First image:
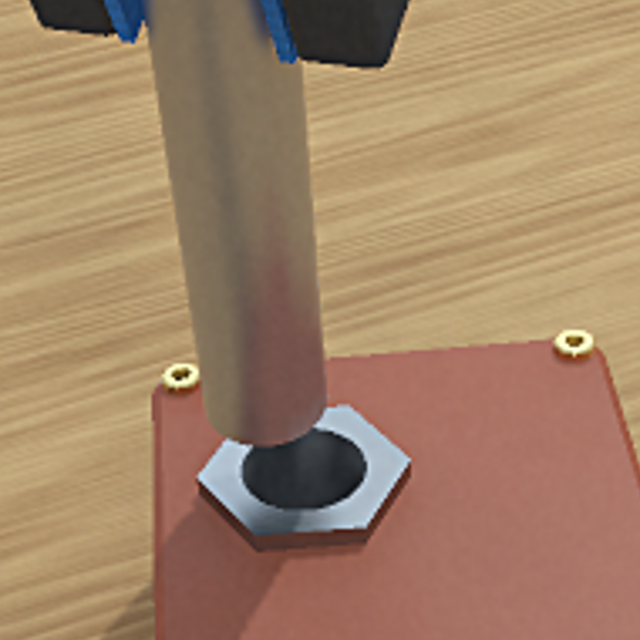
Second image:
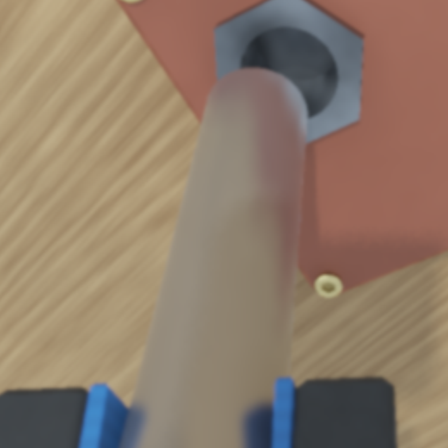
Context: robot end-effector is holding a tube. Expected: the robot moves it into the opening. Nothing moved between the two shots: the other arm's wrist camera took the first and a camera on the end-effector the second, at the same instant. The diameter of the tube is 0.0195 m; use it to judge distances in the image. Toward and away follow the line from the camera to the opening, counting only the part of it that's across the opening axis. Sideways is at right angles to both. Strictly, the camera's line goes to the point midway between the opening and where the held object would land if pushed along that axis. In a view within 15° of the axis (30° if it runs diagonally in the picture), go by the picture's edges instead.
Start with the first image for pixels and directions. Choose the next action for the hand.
Swing the tube's tail end 8° to the far side, pivoting on its leading end. Shift the tube 5 mm right. Then slide it straight in.
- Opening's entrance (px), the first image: [303, 468]
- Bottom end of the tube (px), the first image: [265, 400]
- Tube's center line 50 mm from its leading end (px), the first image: [236, 146]
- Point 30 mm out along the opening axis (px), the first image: [294, 318]
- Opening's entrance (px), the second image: [289, 75]
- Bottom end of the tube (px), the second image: [257, 113]
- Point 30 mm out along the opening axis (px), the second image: [272, 139]
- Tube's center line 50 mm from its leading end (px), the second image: [228, 293]
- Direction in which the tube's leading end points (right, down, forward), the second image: [-0.05, -0.69, 0.73]
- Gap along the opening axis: 14 mm
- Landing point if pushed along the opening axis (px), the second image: [266, 84]
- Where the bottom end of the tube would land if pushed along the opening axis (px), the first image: [271, 469]
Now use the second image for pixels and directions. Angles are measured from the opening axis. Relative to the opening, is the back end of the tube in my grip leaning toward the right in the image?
Yes
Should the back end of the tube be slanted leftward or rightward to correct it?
It should be slanted leftward.
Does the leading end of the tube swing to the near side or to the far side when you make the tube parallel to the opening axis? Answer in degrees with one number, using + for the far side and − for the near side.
6
